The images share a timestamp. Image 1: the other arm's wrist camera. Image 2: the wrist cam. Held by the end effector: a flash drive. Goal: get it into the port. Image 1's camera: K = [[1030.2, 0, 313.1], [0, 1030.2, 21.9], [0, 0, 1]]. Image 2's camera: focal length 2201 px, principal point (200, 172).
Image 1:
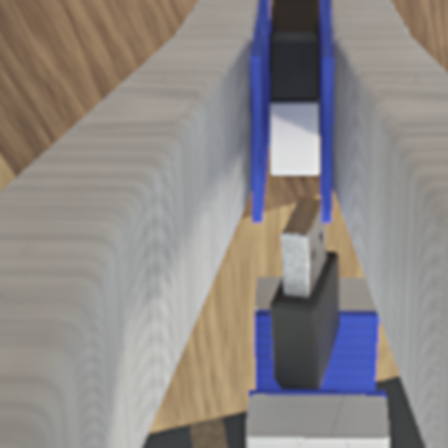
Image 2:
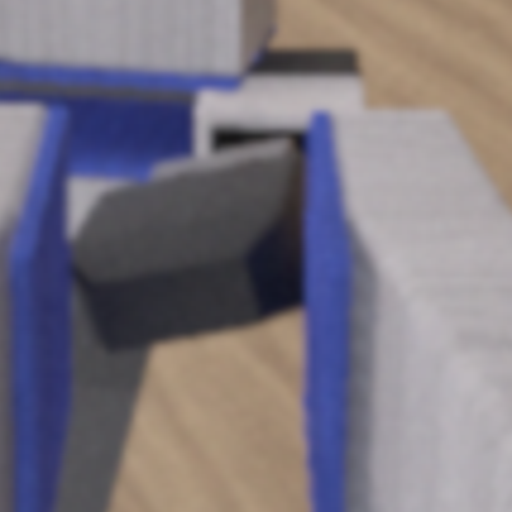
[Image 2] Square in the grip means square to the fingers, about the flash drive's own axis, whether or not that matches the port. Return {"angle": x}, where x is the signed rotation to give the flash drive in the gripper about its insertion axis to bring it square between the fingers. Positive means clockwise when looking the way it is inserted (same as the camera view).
{"angle": 14.2}
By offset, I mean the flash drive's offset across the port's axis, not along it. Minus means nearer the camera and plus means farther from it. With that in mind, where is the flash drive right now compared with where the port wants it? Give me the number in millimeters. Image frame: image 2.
-1.2 mm
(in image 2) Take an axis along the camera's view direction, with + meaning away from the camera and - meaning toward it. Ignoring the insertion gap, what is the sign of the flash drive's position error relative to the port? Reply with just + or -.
-
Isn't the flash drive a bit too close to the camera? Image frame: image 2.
Yes
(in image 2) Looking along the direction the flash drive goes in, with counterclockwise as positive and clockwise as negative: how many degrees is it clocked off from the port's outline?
14.4°
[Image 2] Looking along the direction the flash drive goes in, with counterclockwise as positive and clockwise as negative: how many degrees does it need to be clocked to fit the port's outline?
-14.4°
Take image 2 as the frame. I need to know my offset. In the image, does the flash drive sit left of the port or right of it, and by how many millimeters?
Left of it, 4.3 mm
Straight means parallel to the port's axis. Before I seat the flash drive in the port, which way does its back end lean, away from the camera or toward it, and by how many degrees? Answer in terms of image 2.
Toward the camera, by 1.6 degrees.
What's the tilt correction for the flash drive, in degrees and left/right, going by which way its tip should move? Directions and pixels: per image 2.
5.1° left
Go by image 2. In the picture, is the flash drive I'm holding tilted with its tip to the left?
No
